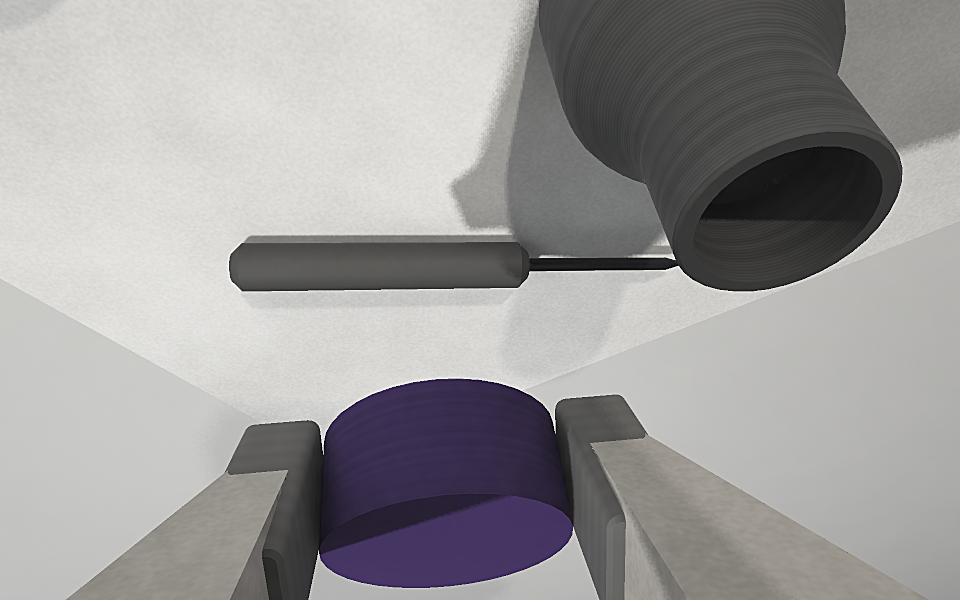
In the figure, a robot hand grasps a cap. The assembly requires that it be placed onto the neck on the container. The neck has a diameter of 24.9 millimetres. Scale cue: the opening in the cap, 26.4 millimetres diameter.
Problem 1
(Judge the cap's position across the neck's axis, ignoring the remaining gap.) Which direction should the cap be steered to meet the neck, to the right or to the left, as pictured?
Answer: It should be steered to the right.

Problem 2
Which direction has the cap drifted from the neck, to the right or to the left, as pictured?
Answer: It has drifted to the left.

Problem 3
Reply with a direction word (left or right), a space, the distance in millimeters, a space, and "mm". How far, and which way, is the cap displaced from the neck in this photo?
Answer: left 46.5 mm

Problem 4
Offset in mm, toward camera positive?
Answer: -17.5 mm

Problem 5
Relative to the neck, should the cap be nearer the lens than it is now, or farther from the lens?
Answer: Nearer

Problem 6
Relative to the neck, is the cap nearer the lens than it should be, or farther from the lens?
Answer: Farther
